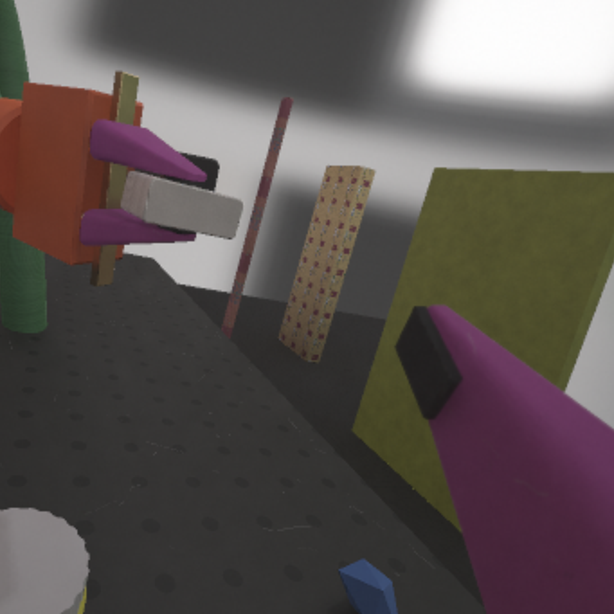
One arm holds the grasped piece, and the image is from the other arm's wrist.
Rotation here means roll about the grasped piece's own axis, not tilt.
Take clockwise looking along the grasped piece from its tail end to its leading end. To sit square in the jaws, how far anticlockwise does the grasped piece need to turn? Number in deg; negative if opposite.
-6

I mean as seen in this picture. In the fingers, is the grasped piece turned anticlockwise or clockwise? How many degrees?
6° clockwise

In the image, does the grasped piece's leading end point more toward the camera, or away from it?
toward
